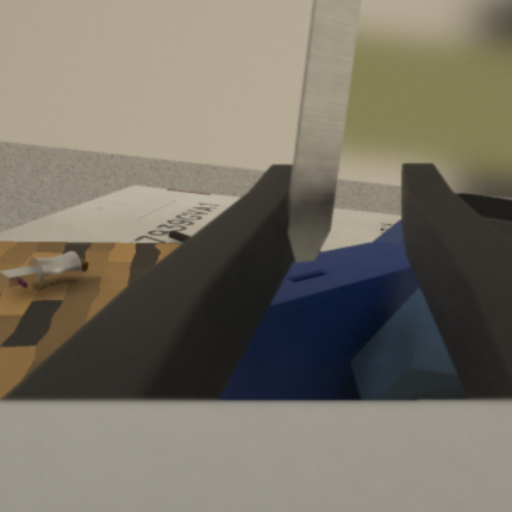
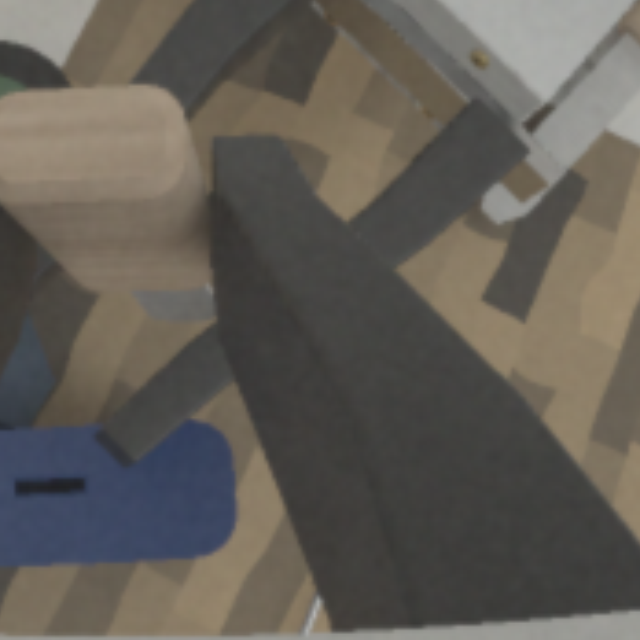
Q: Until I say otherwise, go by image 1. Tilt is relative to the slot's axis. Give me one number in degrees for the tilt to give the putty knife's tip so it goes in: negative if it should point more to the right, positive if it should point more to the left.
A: -2°
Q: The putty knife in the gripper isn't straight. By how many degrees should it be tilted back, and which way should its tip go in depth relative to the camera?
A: 3°, tip away from the camera
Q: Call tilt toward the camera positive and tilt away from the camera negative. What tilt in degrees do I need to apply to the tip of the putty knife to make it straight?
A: -3°
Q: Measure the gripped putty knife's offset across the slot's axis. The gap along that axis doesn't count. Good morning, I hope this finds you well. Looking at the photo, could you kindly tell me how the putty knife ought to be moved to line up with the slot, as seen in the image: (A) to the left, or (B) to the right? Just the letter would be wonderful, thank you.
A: B
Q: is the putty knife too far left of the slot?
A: yes
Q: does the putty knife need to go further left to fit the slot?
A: no
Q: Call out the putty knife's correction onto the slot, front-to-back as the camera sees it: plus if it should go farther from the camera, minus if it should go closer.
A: +48.4 mm
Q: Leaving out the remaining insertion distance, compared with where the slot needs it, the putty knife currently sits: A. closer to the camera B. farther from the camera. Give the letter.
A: A
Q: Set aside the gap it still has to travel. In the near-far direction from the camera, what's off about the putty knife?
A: It's too near the camera.
